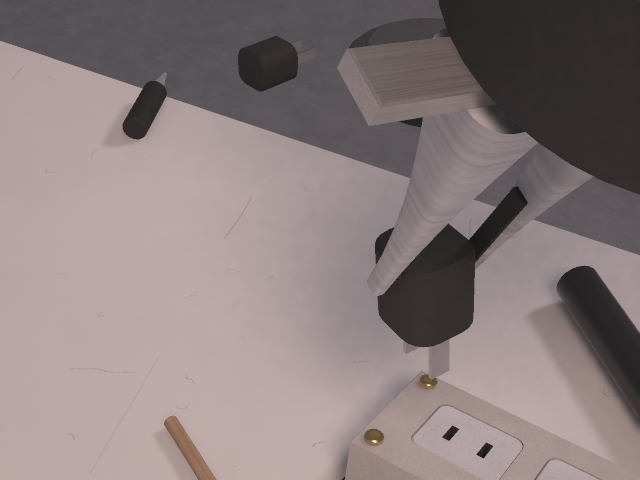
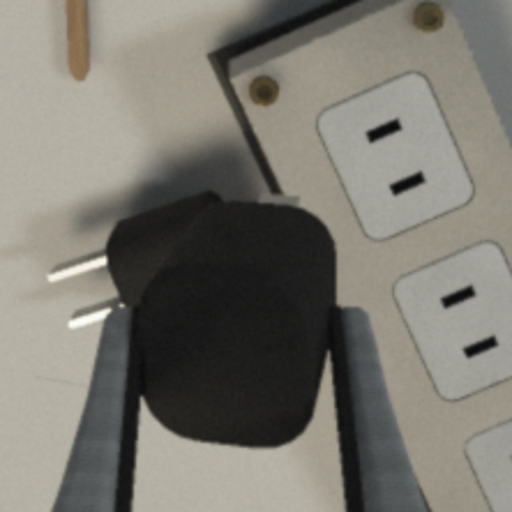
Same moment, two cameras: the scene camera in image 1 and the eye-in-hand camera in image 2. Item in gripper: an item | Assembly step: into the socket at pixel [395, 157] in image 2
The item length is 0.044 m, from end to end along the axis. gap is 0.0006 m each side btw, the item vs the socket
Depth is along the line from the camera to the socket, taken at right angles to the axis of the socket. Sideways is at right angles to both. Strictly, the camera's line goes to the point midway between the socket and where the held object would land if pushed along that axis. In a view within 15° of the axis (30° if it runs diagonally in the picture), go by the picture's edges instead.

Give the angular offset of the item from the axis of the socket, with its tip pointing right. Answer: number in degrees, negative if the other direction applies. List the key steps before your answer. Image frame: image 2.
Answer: Tip at [280, 234]
30 mm back along its center line: [246, 311]
If it were straight, that would be at [292, 310]
The difference has a component of 43.9 px left
At about 7.2 px/mm, that's 43.9 / 7.2 = 6.1 mm
Its back end leans asin(6.1 / 30) = 12° that way, so its tip points right
So: 12
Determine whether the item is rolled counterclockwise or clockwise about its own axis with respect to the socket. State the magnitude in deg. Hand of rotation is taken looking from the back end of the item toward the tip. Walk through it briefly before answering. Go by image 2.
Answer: Across its tip, its midline runs from [262, 233] to [299, 236]
Matched to the socket, that would run from [263, 241] to [297, 228]
So it's rolled about 25° clockwise
So: Clockwise, 25°
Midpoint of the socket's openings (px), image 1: [467, 441]
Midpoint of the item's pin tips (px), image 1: [426, 361]
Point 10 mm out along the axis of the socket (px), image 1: [473, 418]
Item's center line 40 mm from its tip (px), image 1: [424, 256]
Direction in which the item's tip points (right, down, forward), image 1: [0.08, 0.79, 0.61]
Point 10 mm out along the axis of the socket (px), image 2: [404, 170]
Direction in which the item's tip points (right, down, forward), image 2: [0.21, -0.16, 0.96]
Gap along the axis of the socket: 43.4 mm
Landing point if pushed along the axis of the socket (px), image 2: [269, 164]
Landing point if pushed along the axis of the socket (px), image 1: [404, 469]
